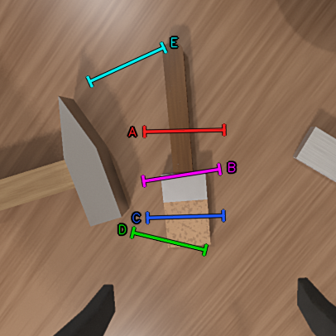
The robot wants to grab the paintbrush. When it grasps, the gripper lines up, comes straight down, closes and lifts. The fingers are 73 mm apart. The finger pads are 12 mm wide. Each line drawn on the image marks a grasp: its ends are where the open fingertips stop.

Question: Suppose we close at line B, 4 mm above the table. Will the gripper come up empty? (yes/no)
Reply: no
